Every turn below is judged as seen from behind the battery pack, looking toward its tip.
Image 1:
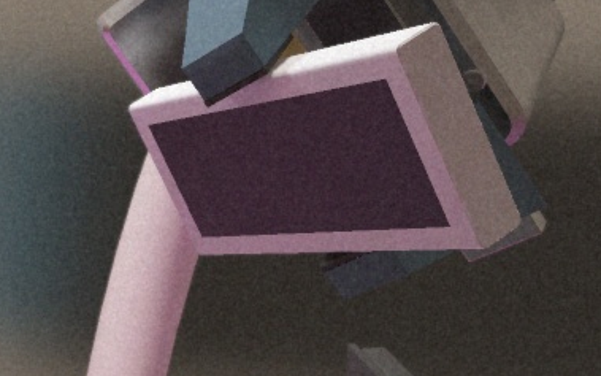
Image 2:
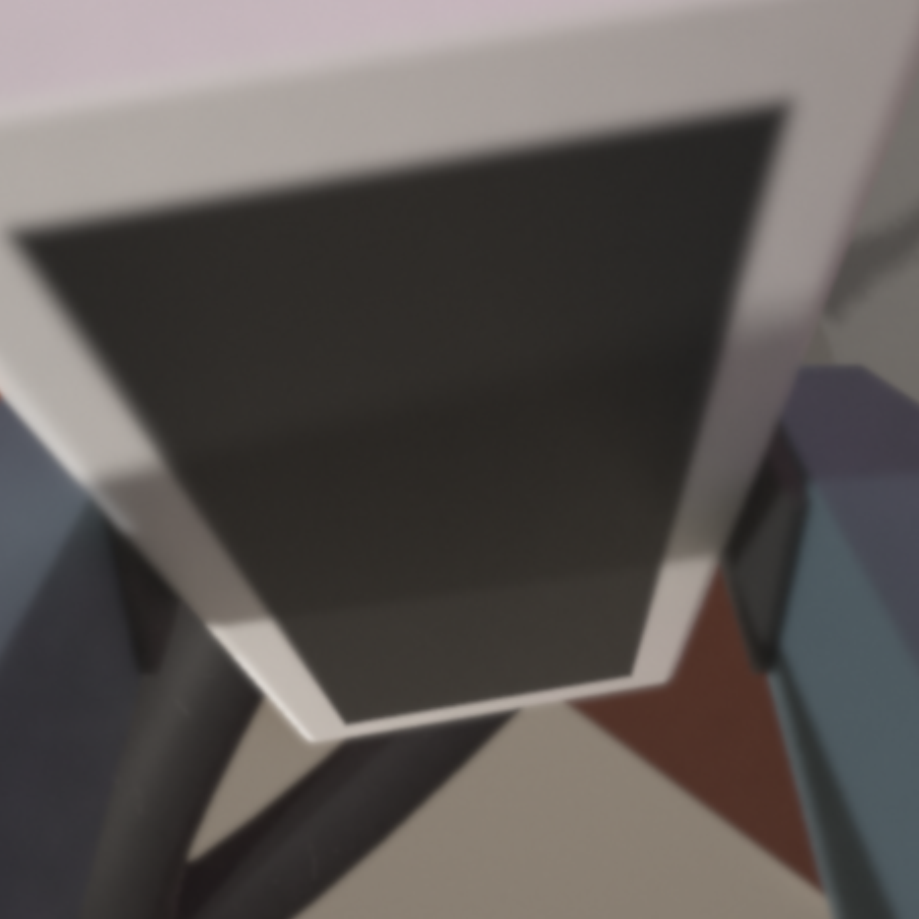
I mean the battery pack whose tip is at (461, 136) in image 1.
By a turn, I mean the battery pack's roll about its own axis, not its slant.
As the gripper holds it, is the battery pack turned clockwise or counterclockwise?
Counterclockwise
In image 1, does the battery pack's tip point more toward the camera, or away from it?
Toward
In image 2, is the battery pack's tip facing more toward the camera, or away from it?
Away
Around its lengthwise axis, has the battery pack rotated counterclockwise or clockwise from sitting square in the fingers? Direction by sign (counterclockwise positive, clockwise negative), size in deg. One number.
9
